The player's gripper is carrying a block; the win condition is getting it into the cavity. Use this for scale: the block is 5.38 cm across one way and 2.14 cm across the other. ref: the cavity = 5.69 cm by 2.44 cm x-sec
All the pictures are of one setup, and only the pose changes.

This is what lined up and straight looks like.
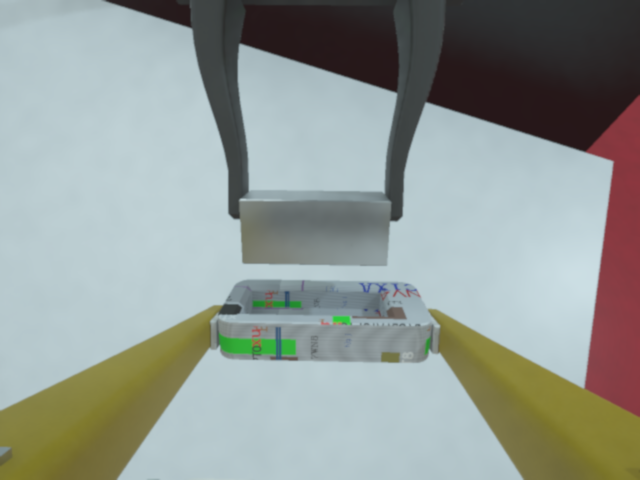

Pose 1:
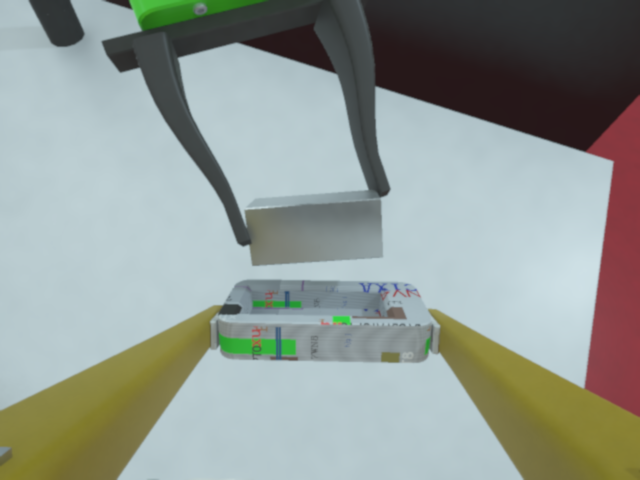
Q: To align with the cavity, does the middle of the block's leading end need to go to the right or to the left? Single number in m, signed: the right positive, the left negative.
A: -0.0011
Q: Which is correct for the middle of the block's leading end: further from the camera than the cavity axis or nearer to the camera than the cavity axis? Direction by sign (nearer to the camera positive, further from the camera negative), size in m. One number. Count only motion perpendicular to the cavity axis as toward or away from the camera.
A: -0.0139
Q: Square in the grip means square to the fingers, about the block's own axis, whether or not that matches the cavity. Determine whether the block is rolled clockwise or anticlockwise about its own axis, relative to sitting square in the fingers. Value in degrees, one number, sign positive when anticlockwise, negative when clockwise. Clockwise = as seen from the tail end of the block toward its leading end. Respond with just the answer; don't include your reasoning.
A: -18
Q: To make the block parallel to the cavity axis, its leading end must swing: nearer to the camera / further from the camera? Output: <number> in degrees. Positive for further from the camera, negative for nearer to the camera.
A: 0
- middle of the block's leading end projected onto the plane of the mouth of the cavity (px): (317, 285)

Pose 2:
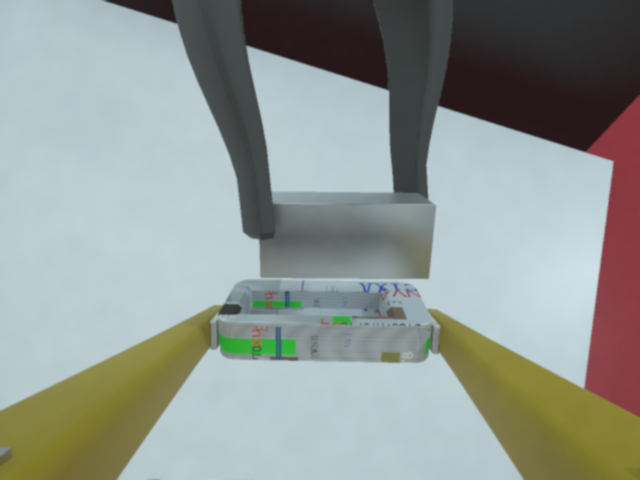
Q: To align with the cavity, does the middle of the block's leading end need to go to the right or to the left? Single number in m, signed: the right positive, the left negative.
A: -0.0101
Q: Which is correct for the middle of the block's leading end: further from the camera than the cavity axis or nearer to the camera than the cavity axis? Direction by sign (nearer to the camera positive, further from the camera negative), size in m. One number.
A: +0.0203
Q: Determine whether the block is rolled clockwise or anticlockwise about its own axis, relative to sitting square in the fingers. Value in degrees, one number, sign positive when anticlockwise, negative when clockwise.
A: -31
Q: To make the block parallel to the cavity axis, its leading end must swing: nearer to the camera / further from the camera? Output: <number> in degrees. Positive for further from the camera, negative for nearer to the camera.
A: 0
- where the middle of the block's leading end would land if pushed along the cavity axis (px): (340, 323)

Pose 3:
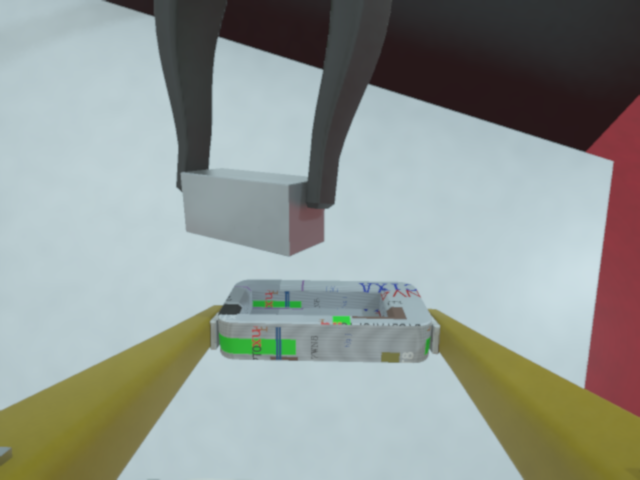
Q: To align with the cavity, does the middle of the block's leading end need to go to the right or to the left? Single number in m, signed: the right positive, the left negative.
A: +0.0247
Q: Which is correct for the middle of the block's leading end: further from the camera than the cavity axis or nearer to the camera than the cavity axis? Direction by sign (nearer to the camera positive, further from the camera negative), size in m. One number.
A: -0.0036
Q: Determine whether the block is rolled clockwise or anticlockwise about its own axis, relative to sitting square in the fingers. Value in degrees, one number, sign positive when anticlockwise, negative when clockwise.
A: -6
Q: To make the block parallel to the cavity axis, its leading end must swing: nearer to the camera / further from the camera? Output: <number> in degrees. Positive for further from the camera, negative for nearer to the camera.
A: 0
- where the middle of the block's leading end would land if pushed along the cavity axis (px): (254, 297)

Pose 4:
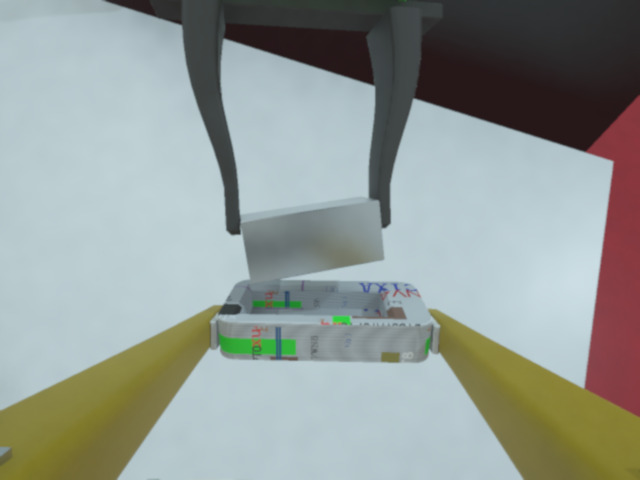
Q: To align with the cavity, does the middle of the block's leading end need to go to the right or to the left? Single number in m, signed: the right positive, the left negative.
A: +0.0003
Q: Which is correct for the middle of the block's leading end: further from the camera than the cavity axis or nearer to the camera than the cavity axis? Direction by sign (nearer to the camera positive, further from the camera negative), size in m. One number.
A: -0.0059
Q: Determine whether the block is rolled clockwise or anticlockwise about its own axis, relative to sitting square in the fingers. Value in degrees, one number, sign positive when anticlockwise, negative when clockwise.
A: +1
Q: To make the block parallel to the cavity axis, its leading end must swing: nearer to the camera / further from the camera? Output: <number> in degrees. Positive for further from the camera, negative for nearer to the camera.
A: +4
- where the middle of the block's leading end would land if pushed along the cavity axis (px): (314, 293)

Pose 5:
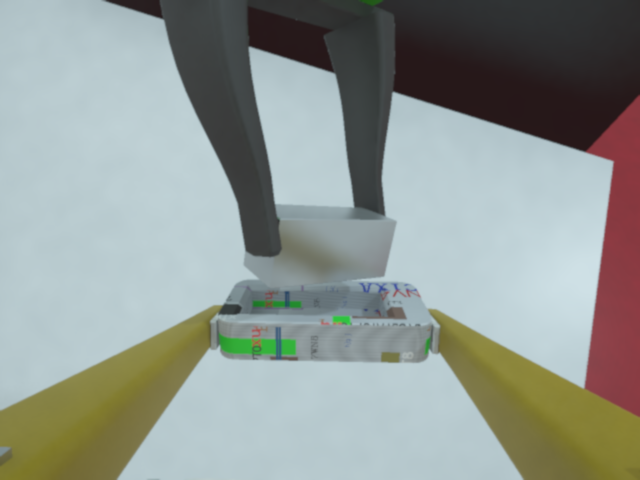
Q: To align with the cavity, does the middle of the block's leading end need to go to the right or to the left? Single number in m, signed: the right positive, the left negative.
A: -0.0008
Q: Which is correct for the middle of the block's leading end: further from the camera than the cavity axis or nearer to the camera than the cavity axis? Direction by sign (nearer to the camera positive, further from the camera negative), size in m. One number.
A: +0.0026
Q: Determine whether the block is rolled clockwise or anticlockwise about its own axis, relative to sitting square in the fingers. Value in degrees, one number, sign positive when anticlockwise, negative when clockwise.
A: -14
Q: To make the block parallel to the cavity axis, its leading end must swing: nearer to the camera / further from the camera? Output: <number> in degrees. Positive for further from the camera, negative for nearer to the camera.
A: +1
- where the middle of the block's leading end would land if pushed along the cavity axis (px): (317, 301)

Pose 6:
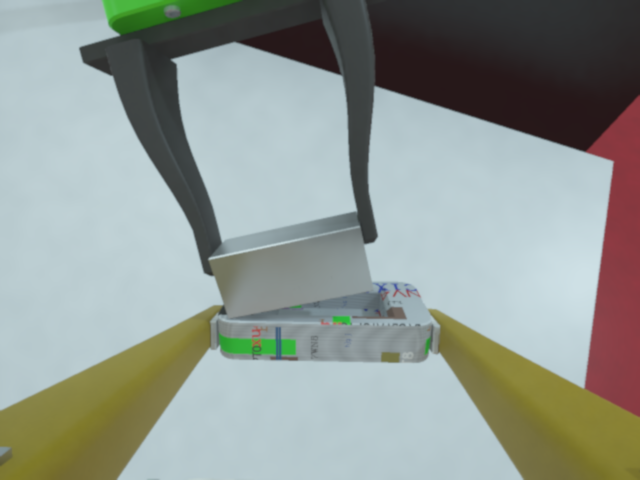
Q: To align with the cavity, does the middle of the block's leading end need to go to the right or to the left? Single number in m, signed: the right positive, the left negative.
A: +0.0051
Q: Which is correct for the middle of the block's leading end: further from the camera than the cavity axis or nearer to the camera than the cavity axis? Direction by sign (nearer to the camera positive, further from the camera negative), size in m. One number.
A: +0.0084
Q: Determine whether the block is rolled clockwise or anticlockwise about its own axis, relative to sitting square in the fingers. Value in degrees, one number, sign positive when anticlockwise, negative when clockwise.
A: 0
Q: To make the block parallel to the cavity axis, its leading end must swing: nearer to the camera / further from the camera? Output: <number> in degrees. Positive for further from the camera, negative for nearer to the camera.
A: -1
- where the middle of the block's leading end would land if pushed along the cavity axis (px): (302, 308)

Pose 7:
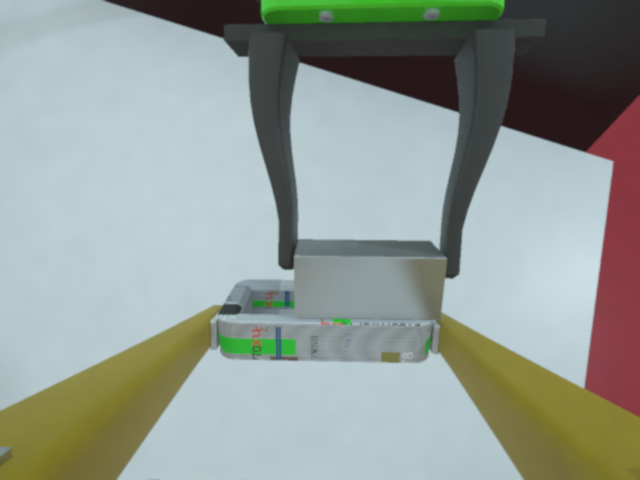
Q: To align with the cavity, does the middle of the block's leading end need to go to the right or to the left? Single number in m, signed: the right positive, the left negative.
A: -0.0199
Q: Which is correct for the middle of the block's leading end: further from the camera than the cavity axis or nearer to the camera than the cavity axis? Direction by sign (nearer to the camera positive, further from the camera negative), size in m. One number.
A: +0.0055
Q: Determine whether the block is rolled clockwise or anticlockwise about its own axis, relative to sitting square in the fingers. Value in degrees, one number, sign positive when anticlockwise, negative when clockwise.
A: +7
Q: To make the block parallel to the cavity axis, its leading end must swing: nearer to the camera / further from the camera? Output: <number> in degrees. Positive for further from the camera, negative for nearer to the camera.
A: 0
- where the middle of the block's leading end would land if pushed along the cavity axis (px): (364, 306)
